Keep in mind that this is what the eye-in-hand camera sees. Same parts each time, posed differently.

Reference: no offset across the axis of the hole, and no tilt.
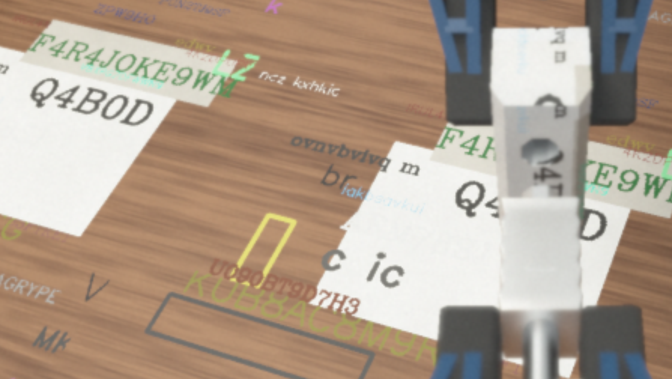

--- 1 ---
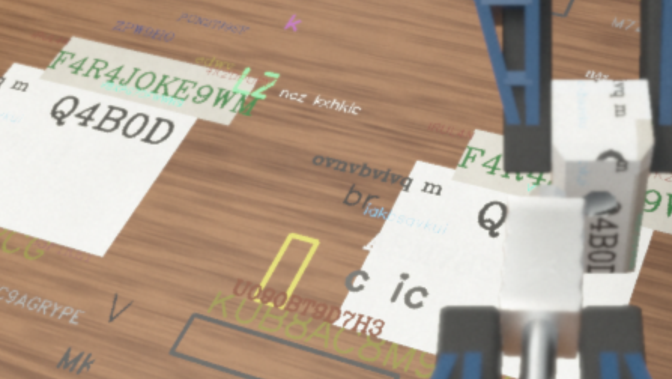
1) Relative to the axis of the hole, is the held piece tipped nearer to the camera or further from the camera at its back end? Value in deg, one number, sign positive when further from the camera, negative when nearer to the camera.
0.5
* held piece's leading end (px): [547, 196]
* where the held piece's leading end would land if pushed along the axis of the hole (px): [547, 181]

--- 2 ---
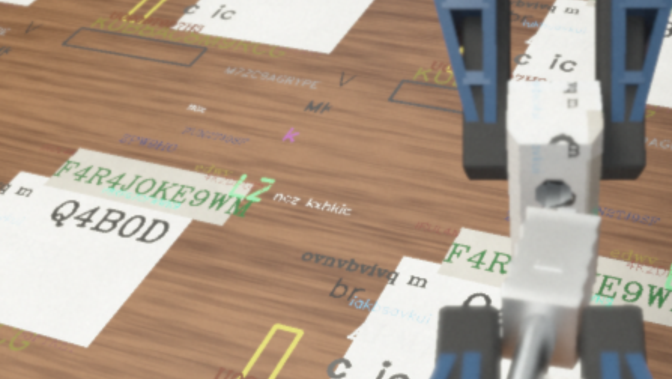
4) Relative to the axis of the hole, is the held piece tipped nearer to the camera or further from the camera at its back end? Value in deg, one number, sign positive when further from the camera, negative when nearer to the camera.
-1.5
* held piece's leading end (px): [568, 221]
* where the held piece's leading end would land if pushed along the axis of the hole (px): [567, 190]

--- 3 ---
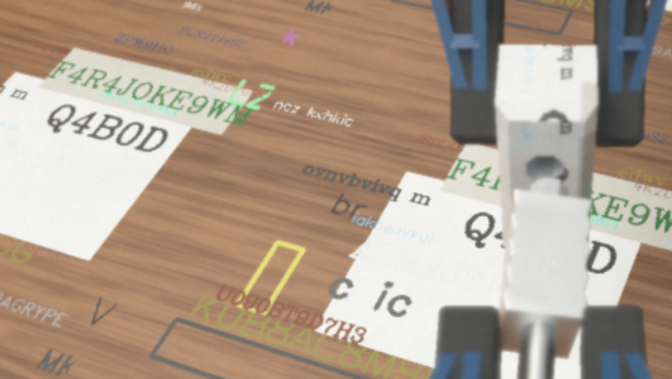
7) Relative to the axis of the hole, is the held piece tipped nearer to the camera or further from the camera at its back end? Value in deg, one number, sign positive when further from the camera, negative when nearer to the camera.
7.3
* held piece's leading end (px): [549, 189]
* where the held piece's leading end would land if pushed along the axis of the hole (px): [549, 163]

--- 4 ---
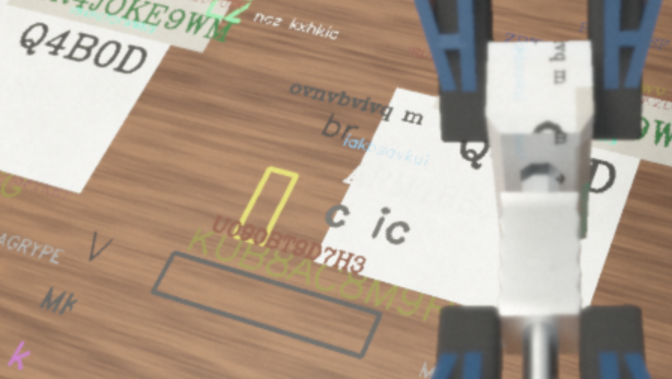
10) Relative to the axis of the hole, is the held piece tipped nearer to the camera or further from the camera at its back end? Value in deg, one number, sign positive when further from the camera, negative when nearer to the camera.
0.2
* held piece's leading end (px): [540, 185]
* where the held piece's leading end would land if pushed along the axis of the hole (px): [540, 175]

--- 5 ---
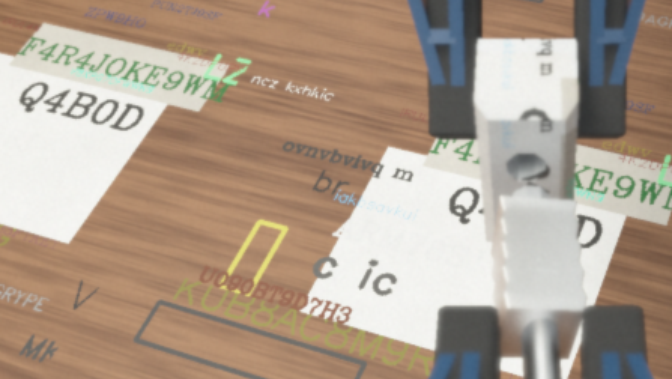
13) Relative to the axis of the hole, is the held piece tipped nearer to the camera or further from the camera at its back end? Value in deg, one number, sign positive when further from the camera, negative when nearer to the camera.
-0.1
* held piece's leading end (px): [530, 197]
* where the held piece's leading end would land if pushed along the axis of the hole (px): [530, 176]

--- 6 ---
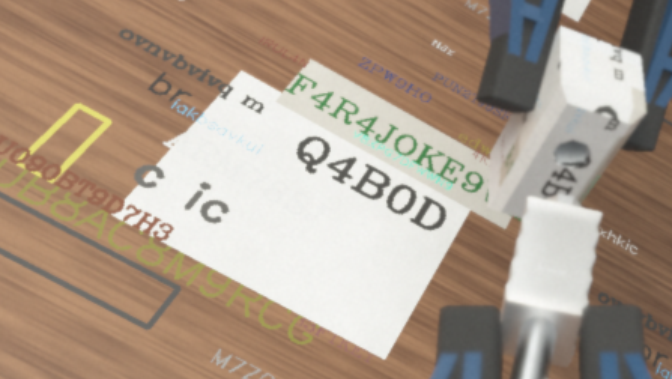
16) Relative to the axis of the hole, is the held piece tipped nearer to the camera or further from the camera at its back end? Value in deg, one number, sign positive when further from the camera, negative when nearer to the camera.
-4.7
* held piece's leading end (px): [563, 207]
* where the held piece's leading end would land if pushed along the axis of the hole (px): [562, 140]

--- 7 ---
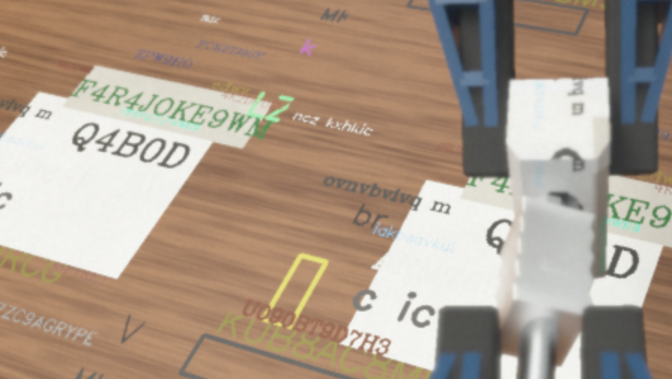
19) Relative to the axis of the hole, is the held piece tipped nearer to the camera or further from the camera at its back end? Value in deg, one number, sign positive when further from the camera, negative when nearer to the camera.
-3.5
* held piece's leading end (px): [548, 207]
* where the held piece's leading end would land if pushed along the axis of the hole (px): [548, 206]
